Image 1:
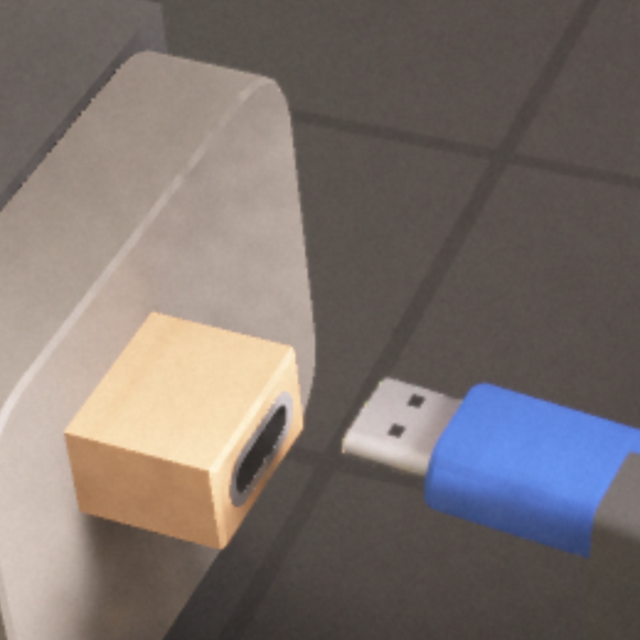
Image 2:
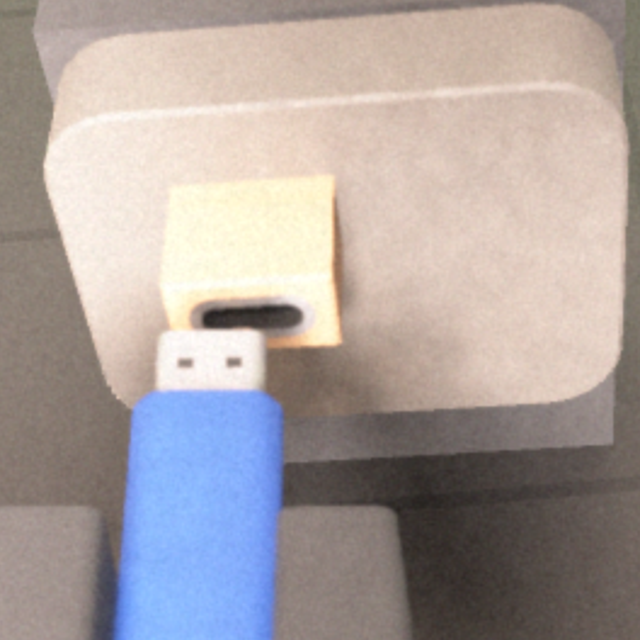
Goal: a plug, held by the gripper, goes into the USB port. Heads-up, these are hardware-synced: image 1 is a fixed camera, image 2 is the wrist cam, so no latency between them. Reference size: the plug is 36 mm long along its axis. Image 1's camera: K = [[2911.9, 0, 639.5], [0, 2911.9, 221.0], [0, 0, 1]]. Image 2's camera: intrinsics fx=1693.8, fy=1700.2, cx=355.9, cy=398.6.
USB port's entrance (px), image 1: x=261, y=448
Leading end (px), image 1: x=363, y=416
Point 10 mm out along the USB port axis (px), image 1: x=381, y=479
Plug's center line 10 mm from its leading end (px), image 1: x=490, y=455
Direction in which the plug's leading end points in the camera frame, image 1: [-0.94, -0.27, 0.21]
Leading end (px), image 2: x=212, y=338
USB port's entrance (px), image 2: x=252, y=317
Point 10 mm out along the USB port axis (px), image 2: x=246, y=407
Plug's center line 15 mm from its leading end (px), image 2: x=204, y=501
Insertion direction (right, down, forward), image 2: [0.00, -0.75, 0.66]
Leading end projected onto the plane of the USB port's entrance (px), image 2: x=219, y=249
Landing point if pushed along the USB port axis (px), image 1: x=242, y=384

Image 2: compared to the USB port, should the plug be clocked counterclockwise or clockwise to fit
counterclockwise

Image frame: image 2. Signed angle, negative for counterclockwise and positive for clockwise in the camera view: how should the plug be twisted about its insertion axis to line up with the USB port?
-5°

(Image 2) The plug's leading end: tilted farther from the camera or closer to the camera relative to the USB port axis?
Closer

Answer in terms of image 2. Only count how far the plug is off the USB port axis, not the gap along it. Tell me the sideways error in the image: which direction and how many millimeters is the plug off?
Left, 3.1 mm

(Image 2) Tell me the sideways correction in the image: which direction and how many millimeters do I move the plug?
Right, 3.1 mm

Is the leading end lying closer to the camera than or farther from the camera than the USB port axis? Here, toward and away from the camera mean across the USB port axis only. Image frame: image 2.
Closer

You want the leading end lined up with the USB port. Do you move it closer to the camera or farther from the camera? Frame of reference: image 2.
Farther
